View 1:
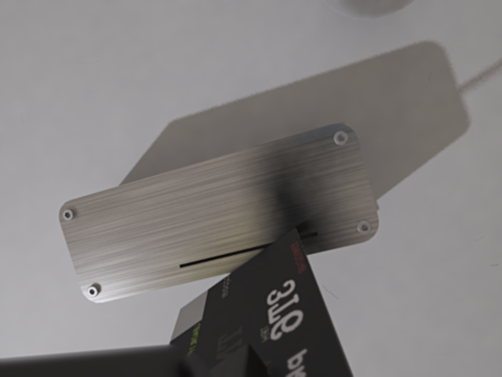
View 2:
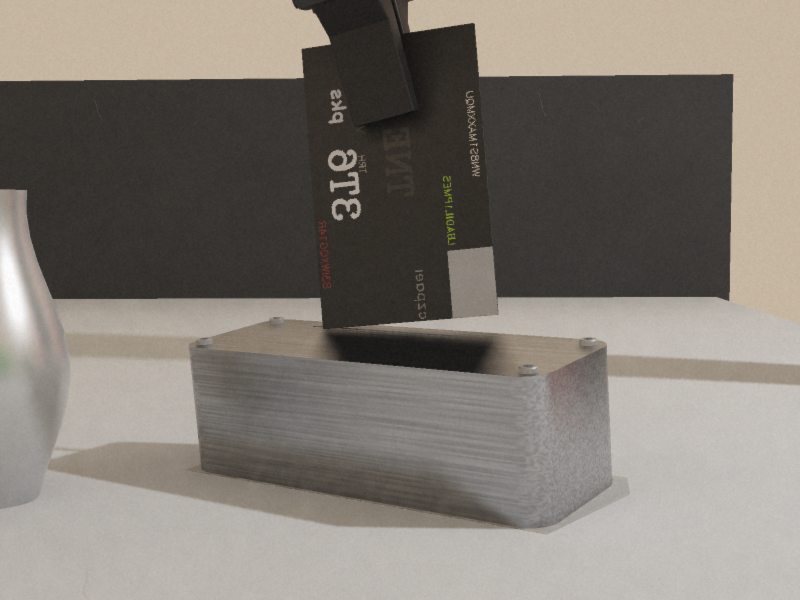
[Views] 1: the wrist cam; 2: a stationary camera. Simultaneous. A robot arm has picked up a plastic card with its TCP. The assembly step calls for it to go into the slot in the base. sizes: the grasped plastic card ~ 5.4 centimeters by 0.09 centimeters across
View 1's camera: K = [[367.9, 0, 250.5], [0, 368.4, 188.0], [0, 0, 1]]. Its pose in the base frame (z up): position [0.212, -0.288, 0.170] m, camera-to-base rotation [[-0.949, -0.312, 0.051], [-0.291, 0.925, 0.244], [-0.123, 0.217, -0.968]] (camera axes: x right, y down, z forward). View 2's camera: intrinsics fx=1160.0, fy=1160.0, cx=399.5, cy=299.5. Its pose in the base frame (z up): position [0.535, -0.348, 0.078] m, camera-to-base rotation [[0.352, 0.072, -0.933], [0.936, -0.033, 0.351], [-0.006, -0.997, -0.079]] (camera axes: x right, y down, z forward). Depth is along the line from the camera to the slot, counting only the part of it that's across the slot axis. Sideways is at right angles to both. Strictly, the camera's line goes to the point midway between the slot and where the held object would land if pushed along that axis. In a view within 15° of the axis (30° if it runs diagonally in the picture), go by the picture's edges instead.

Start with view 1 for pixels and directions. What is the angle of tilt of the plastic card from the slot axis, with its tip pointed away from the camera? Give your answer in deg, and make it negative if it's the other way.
-1
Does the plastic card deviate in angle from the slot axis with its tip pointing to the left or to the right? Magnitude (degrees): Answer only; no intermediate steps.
12° left
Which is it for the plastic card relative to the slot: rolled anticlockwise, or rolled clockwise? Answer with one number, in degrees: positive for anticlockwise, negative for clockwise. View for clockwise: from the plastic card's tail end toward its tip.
21
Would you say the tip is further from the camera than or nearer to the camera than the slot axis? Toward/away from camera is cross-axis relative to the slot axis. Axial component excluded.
Further
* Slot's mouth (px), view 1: x=246, y=250
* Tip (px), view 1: x=237, y=269
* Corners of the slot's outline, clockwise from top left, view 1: x=181, y=264, x=314, y=232, x=315, y=235, x=182, y=267
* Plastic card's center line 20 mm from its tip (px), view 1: x=235, y=297
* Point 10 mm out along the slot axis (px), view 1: x=241, y=258
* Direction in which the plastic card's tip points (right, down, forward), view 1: [-0.01, -0.23, 0.97]
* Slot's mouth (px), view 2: x=384, y=331
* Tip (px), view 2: x=409, y=322
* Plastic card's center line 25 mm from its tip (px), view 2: x=402, y=238
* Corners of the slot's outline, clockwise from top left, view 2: x=314, y=326, x=317, y=325, x=460, y=335, x=458, y=336
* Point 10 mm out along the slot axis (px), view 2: x=381, y=297
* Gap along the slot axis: 1.8 mm
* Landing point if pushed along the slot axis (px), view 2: x=409, y=328
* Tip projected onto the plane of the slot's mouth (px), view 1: x=237, y=268
